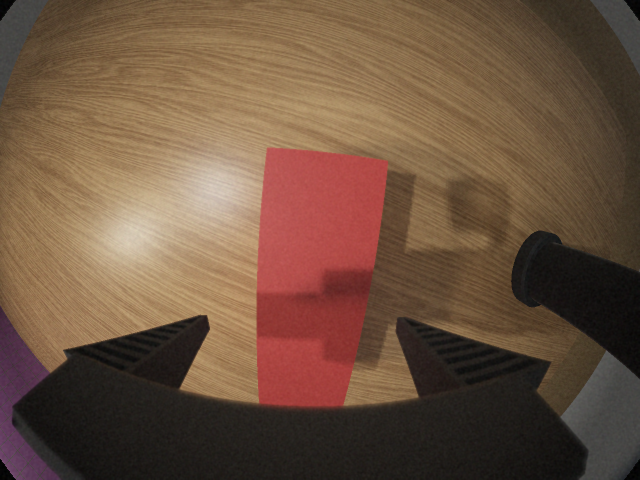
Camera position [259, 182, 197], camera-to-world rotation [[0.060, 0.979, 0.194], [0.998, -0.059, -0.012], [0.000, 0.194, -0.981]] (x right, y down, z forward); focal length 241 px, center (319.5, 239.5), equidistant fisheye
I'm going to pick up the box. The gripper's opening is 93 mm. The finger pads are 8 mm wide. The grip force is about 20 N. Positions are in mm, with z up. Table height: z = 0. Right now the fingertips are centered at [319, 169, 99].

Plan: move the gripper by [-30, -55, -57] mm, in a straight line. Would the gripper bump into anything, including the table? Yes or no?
Yes
